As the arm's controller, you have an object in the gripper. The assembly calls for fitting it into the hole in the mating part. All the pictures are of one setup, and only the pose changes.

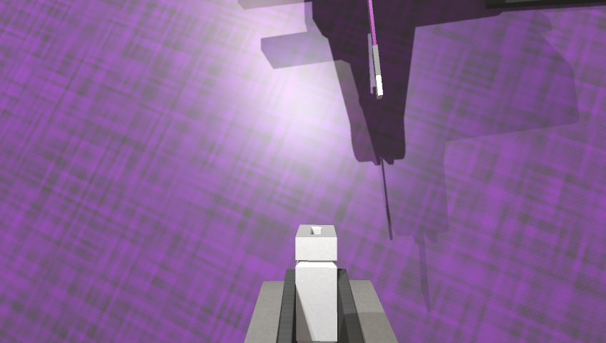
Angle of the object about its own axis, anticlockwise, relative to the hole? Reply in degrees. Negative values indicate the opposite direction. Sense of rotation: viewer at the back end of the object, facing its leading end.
-9
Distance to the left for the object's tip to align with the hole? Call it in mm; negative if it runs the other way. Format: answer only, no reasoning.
+14.4
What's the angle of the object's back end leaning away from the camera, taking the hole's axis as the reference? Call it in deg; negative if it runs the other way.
-6
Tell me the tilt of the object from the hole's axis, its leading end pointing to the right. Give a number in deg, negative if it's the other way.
+7
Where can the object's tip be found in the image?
[379, 97]
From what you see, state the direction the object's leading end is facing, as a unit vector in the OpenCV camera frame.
[0.13, 0.99, 0.10]

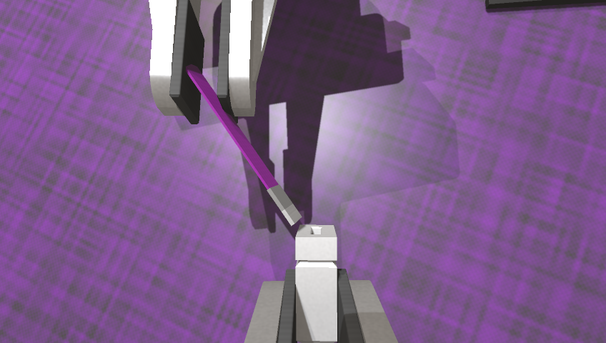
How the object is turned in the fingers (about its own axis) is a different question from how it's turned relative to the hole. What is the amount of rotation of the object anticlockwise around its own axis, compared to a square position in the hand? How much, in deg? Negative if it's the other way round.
-21
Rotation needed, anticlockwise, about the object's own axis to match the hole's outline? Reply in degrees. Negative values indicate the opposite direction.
+12
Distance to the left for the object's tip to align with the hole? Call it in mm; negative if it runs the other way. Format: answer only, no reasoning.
-4.7
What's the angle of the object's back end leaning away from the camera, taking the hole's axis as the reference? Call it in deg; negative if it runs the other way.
+5
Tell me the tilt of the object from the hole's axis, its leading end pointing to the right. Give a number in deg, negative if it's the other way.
+35
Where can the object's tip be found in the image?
[296, 221]
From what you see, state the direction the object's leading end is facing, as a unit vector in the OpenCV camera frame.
[0.57, 0.82, -0.06]

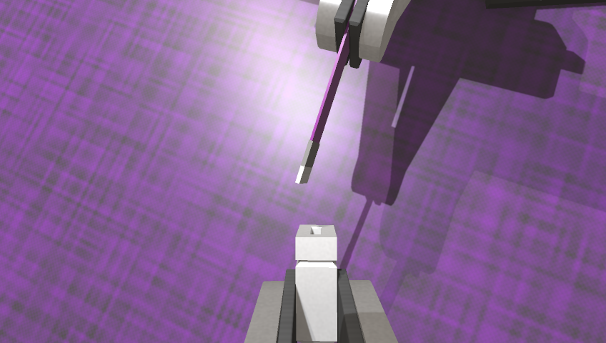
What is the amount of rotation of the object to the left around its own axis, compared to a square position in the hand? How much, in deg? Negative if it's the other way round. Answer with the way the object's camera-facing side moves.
+1
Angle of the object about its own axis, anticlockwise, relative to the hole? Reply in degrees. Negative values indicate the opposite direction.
-12
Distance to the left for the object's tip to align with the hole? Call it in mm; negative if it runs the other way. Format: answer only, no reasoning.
-3.5
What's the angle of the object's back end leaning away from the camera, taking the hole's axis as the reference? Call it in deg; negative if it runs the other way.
-4
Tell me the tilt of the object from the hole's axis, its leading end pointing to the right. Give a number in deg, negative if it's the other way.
-18
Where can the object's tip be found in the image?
[301, 182]
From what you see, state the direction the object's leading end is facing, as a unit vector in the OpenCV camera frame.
[-0.31, 0.95, 0.07]

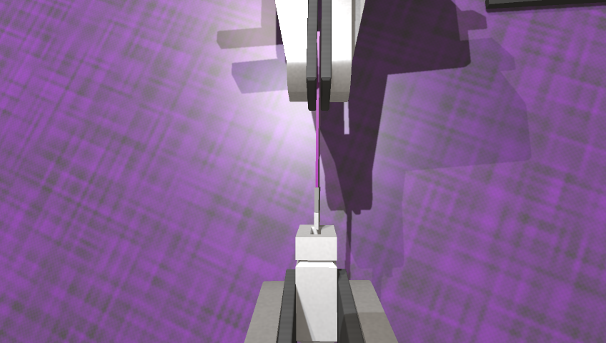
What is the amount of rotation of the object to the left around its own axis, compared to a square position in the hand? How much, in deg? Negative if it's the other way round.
+3
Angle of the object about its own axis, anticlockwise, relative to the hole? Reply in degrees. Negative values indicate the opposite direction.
-3
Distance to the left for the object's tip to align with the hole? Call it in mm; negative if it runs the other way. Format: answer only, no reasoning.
+0.2
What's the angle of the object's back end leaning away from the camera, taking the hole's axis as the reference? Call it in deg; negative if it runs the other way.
+1
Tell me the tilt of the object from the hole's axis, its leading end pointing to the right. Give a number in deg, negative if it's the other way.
-1
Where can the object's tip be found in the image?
[317, 227]
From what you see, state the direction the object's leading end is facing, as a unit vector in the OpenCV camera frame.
[-0.01, 1.00, -0.01]

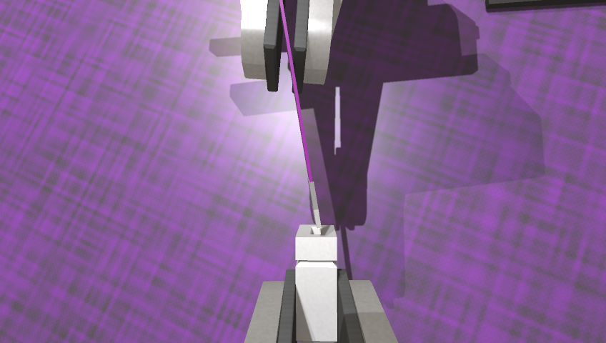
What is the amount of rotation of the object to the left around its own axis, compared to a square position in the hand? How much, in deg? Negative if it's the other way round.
0
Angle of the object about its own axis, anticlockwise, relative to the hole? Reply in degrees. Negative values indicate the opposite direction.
+4
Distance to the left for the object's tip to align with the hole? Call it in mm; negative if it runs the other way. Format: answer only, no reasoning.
+0.3
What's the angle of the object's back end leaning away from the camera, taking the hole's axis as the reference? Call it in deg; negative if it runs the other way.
-7
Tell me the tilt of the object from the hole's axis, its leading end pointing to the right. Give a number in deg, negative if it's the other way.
+9
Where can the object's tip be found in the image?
[317, 223]
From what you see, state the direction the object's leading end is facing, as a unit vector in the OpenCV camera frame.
[0.17, 0.98, 0.11]

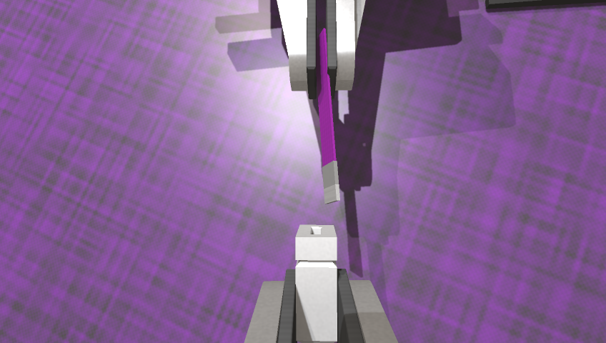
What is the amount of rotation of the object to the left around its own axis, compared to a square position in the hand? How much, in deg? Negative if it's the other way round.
-23
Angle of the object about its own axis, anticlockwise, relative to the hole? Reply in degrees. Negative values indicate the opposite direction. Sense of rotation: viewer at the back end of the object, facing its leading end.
+23
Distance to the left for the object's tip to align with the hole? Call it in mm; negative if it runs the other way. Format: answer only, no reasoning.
+3.9
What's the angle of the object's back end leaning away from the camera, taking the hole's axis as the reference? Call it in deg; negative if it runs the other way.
+12
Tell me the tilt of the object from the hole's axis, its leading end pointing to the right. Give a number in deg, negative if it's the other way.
+4
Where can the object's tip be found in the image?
[332, 202]
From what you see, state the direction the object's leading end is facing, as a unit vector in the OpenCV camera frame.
[0.06, 0.98, -0.21]
